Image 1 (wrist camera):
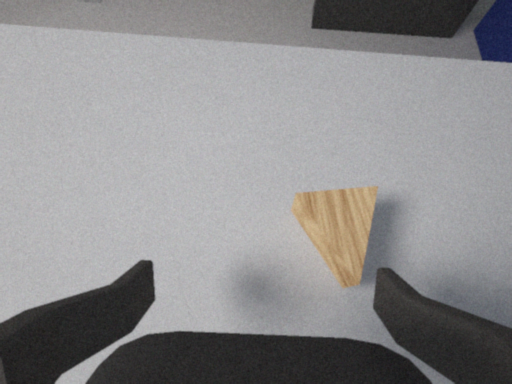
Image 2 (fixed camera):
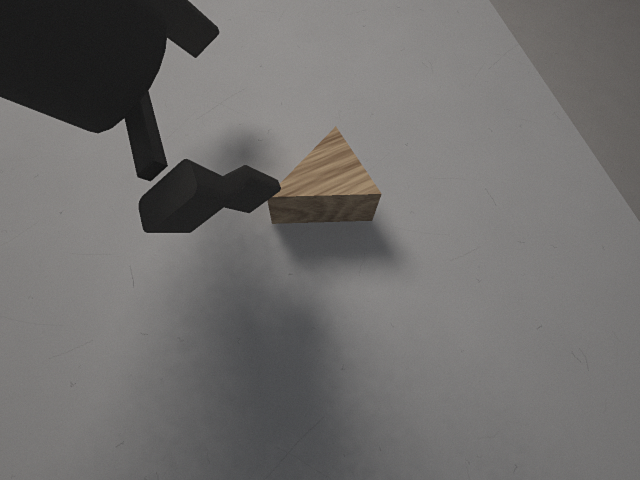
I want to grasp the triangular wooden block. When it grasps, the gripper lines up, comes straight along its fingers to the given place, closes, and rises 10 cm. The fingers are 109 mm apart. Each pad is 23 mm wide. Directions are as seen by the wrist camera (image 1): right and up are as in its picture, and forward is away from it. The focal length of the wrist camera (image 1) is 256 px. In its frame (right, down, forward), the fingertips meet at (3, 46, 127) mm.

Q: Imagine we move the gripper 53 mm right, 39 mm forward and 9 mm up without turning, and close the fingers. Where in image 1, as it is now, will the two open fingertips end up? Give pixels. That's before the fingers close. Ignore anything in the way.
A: (258, 246) and (429, 252)

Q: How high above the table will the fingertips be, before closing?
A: 11 mm

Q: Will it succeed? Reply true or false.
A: true

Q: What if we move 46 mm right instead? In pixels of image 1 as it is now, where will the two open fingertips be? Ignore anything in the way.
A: (245, 281) and (468, 289)

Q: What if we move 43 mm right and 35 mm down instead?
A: (240, 350) and (463, 360)

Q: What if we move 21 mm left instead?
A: (113, 281) and (332, 289)
